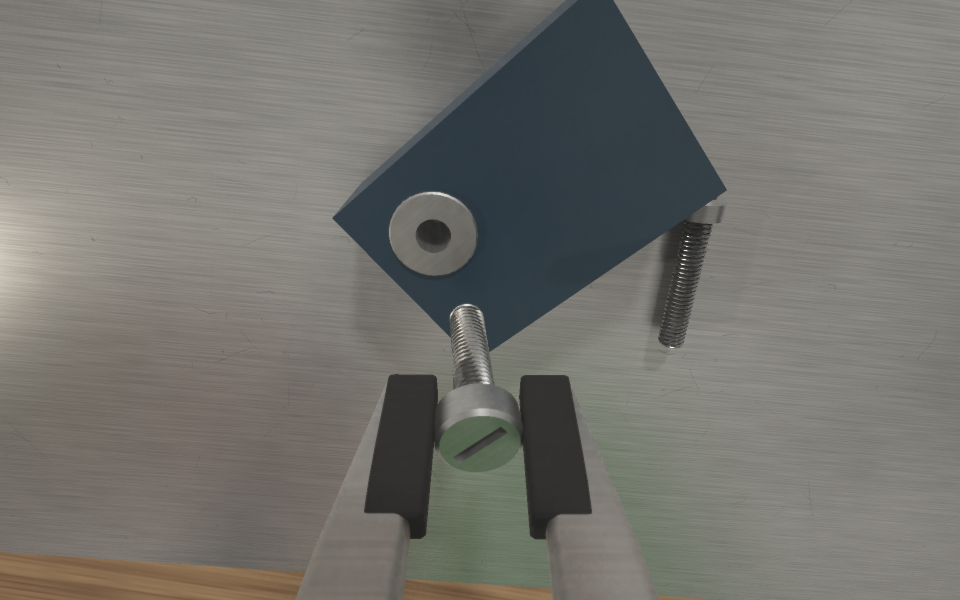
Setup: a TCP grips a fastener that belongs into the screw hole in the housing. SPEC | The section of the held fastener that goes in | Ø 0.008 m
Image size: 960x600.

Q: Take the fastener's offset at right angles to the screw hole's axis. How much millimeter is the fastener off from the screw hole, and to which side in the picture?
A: 10.0 mm to the right
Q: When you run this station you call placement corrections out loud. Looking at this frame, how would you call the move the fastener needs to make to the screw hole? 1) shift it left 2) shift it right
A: 1
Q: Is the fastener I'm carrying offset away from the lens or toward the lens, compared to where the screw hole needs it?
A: It's offset away from the lens.
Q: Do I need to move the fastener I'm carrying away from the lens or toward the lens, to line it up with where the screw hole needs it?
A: I need to move it toward the lens.
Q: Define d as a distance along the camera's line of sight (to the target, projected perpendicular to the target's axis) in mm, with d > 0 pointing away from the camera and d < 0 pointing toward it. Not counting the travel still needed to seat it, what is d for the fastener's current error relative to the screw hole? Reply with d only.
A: 15.0
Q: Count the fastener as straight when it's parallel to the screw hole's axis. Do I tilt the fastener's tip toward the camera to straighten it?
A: No.
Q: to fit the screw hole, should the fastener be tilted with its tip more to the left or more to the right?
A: right
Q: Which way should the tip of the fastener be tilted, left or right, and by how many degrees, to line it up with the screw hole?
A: Right, 5 degrees
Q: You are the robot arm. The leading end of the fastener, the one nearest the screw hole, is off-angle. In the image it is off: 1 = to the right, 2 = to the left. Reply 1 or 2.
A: 2
